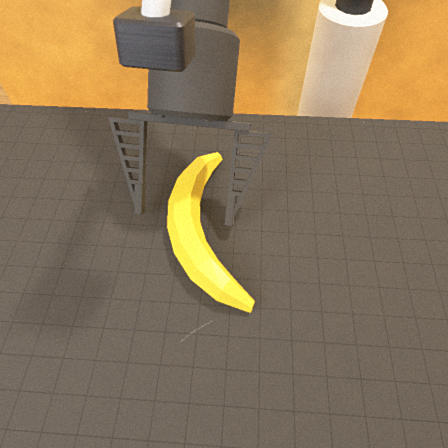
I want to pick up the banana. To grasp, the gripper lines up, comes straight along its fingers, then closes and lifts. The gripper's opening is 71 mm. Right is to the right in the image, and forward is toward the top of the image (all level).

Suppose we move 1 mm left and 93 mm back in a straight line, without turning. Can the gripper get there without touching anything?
No
